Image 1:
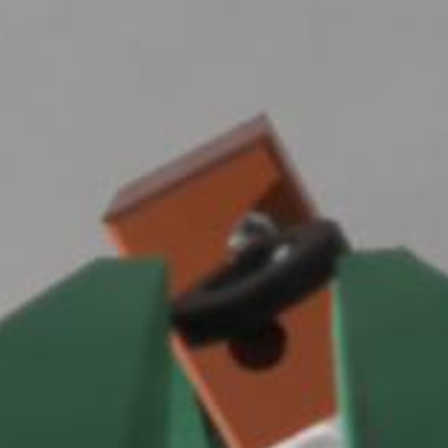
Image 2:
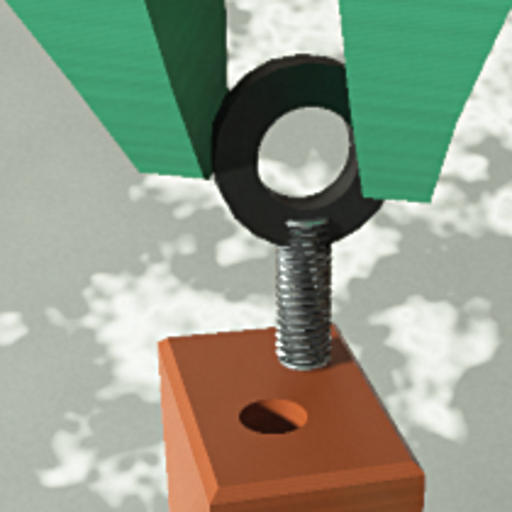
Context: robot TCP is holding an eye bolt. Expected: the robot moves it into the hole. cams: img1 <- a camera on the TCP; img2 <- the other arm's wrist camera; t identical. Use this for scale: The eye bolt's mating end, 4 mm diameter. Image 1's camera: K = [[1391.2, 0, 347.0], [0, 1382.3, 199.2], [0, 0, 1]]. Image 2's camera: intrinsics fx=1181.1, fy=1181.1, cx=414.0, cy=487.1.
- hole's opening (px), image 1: (257, 342)
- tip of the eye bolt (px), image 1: (258, 236)
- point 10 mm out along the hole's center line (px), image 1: (258, 381)
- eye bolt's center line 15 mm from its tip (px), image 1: (259, 280)
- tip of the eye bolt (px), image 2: (303, 358)
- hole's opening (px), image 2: (273, 416)
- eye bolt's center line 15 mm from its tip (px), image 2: (304, 156)
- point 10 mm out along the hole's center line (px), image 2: (271, 279)
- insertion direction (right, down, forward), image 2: [-0.06, 0.82, 0.56]
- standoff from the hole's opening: 0 mm
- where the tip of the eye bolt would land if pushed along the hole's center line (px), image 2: (303, 360)
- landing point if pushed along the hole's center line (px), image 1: (258, 235)
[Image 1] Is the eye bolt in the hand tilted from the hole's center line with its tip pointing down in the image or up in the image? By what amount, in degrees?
0°
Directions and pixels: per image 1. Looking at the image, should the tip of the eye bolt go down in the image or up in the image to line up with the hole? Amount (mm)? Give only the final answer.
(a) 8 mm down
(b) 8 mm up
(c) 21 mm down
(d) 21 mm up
a
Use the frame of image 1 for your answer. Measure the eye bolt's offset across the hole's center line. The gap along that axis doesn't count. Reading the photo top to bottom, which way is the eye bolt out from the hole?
Toward the top
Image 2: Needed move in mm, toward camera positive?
8 mm
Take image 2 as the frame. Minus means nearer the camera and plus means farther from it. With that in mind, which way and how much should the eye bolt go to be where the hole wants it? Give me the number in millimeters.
-8 mm
